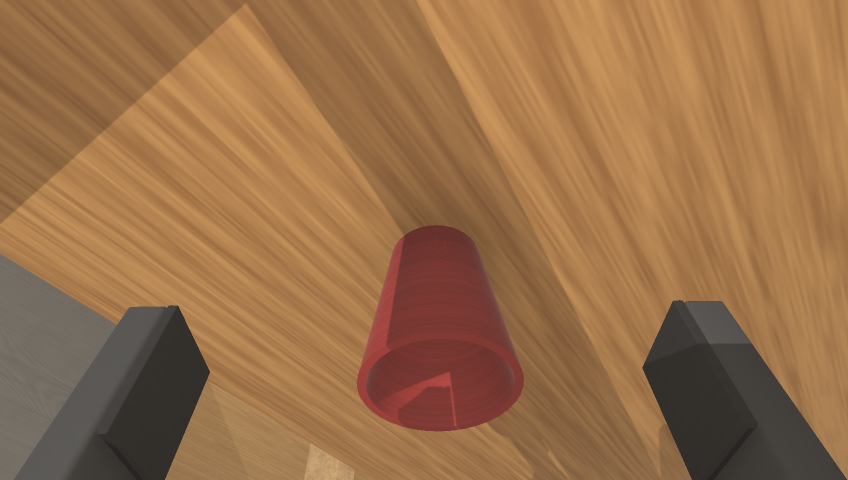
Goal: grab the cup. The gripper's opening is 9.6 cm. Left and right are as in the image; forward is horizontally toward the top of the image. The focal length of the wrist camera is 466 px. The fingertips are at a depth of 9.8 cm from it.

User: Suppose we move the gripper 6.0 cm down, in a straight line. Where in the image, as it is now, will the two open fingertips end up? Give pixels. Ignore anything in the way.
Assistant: (269, 187) and (578, 183)

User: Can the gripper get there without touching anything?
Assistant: Yes
